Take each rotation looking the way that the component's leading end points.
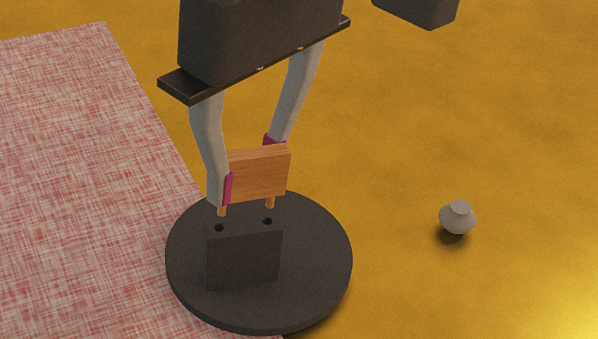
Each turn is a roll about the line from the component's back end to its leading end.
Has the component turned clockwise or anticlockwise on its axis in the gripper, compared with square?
clockwise
